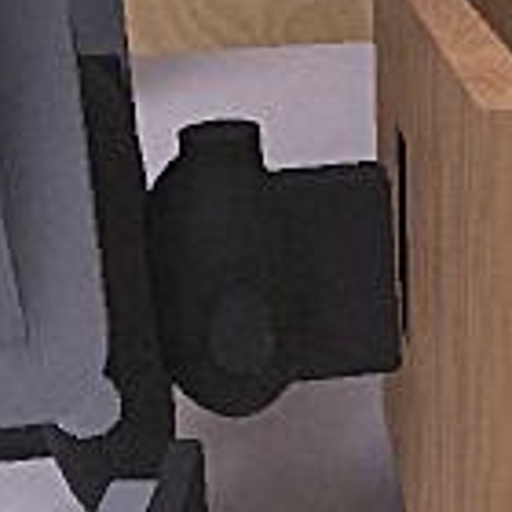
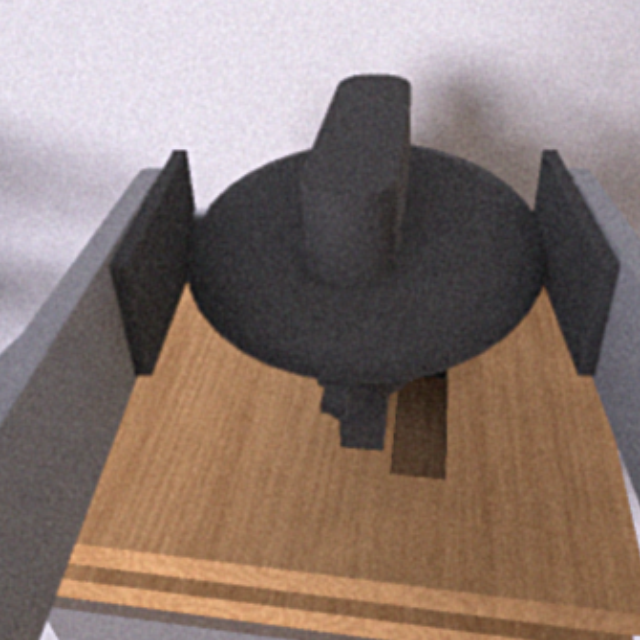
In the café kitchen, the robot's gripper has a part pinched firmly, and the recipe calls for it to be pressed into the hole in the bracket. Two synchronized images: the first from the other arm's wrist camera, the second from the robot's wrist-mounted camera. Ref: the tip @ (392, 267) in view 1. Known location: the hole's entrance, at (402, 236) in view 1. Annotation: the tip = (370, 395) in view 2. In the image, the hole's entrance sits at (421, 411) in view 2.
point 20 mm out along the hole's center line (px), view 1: (245, 244)
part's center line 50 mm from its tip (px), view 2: (364, 158)
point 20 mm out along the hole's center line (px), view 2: (426, 334)
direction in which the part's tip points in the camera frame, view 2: [0.02, 0.86, 0.51]
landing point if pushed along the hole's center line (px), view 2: (370, 404)
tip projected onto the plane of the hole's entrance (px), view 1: (411, 266)
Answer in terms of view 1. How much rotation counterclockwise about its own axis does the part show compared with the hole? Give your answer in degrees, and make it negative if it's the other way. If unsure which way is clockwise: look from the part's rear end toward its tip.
0.1
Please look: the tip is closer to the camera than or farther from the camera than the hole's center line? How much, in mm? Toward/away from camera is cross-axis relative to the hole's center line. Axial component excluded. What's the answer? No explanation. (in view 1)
closer, 9.0 mm
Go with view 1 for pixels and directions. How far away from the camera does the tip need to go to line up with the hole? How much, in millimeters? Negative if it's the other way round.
9.0
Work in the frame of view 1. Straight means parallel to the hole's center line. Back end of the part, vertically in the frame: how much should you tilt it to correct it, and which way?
2.7°, up
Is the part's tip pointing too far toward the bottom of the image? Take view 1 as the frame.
No
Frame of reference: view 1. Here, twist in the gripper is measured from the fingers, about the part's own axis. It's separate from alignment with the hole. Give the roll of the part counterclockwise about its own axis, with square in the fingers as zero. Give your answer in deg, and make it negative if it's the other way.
-7.0
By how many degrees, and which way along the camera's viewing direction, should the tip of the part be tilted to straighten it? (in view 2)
2.5° away from the camera
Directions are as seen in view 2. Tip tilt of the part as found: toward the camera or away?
As found, the tip is tilted 2.5° toward the camera.
